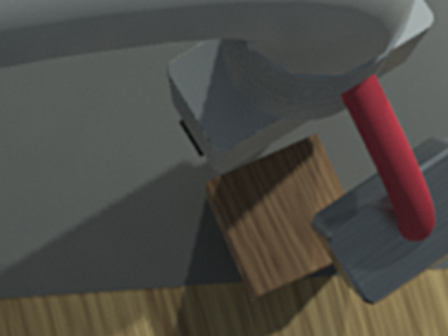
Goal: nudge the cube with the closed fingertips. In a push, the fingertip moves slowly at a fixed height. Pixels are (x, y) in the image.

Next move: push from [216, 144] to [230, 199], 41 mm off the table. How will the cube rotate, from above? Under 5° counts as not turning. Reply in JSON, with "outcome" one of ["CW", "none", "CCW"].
{"outcome": "CCW"}
